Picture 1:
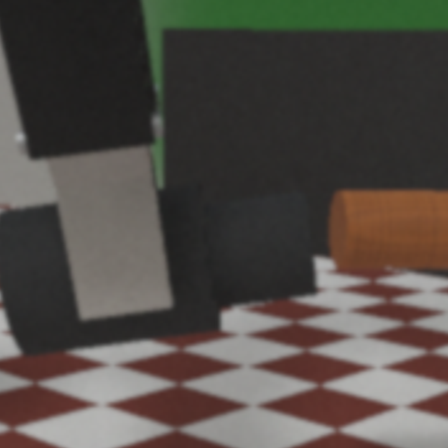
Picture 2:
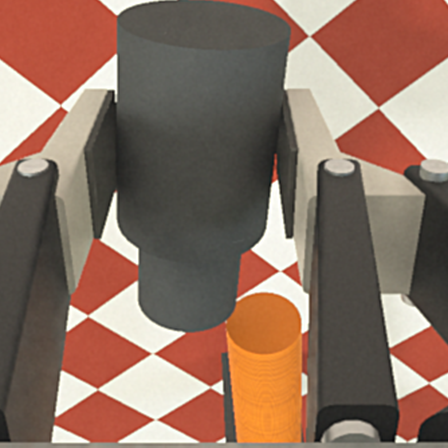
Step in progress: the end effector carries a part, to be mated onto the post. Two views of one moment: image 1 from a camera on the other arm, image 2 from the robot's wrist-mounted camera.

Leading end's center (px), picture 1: x=311, y=243
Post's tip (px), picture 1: x=338, y=229
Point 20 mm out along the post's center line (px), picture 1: x=258, y=229
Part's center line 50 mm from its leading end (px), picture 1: x=96, y=273
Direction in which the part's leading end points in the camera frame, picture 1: [0.99, -0.13, -0.01]
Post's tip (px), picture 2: x=263, y=321
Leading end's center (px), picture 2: x=187, y=297
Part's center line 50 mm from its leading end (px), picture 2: x=199, y=109
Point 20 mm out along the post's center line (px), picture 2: x=261, y=266
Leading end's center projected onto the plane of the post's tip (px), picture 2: x=191, y=325
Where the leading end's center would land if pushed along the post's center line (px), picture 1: x=355, y=243
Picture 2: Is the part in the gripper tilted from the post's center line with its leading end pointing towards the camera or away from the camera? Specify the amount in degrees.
Towards, 9°
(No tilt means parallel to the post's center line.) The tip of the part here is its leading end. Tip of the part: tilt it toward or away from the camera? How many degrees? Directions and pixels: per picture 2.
Away, 9°
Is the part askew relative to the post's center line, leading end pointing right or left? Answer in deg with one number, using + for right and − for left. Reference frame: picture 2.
-9
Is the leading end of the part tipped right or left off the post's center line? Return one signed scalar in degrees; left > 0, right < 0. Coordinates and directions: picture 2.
9
